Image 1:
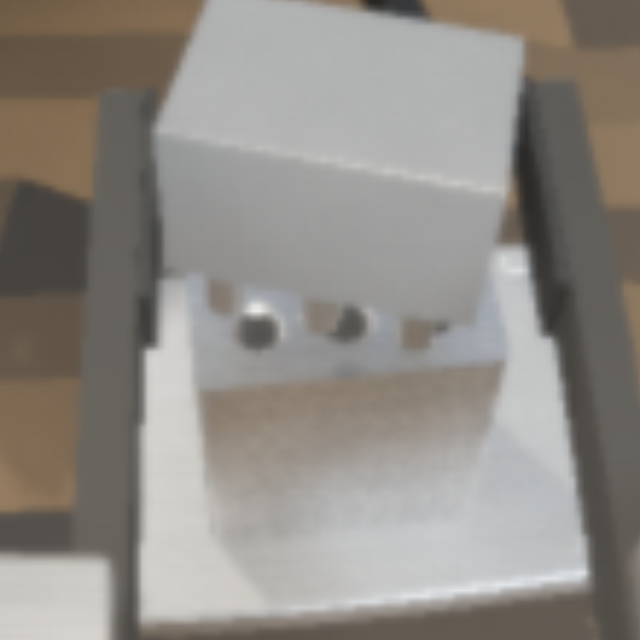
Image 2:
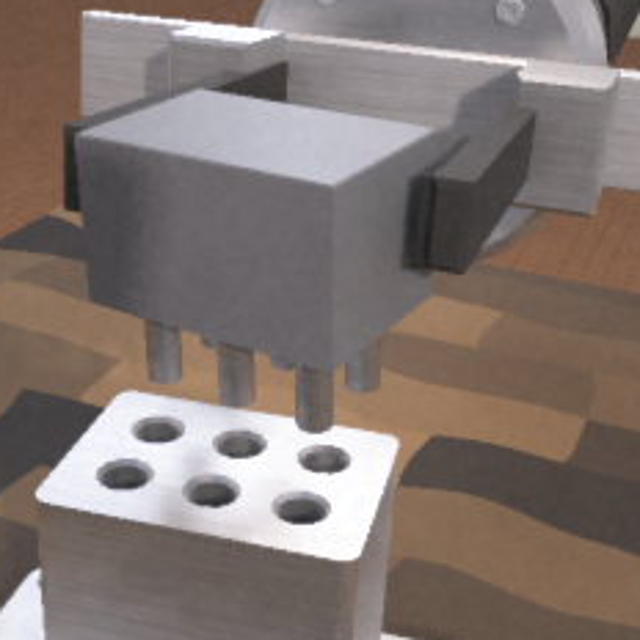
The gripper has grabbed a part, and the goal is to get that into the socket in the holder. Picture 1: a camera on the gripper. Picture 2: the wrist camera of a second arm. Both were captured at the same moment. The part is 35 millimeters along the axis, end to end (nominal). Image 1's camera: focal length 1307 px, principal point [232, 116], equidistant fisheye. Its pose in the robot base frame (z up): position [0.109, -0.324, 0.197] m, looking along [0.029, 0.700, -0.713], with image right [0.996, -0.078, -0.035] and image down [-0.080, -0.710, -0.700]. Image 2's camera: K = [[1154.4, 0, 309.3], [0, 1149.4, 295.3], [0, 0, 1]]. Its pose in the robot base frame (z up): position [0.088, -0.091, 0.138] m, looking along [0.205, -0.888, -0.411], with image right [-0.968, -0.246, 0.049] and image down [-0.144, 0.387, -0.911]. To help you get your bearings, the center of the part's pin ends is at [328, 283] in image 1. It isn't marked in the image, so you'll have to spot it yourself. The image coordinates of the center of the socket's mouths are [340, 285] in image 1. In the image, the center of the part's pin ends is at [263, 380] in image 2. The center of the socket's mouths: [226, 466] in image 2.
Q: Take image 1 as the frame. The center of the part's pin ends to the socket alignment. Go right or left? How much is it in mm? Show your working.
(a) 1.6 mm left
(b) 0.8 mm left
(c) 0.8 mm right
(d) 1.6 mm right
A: Bottom at [328, 283], socket at [340, 285]
Gap along the axis ≈ 10.0 mm
Pushed straight in, it lands at [327, 328]
Its miss has a component of 11.7 px left
Scale that way ≈ 7.38 px/mm
Offset = 11.7 / 7.38 = 1.6 mm
=> d

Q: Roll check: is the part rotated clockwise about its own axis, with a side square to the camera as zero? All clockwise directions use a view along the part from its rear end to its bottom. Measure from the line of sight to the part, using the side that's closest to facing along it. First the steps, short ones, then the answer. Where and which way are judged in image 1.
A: Across its bottom, its midline runs from [225, 263] to [433, 302]
Square to the camera, that would run from [222, 272] to [434, 294]
So it's rolled about 6° clockwise
=> yes

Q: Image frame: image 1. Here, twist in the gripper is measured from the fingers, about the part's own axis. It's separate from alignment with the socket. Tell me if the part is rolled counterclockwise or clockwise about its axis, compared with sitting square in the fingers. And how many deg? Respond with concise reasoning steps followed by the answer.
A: Across its bottom, its midline runs from [225, 263] to [433, 302]
Square in the fingers, that would run from [221, 283] to [434, 282]
So it's rolled about 14° clockwise
=> clockwise, 14 degrees

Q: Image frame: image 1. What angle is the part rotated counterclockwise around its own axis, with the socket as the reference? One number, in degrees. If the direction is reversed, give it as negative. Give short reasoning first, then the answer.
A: Across its bottom, its midline runs from [225, 263] to [433, 302]
Matched to the socket, that would run from [222, 289] to [433, 276]
So it's rolled about 18° clockwise
=> -18

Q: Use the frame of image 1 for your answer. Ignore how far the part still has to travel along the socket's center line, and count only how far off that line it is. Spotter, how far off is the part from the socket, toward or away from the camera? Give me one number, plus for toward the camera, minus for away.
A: +7.4 mm

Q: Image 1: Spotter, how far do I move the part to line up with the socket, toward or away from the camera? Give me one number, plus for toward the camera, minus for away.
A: -7.4 mm

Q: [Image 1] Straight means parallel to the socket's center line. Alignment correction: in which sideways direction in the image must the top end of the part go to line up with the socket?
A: Left

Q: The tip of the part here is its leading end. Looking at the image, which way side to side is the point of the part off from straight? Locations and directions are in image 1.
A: Left
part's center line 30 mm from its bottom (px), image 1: [346, 113]
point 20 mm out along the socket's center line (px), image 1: [344, 189]
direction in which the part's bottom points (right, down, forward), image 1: [-0.01, 0.72, 0.69]
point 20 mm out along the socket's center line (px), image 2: [229, 332]
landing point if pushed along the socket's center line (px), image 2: [260, 443]

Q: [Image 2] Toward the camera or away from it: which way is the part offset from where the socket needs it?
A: Away

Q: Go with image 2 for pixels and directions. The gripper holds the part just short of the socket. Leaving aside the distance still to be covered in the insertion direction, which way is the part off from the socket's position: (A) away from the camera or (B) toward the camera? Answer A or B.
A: A
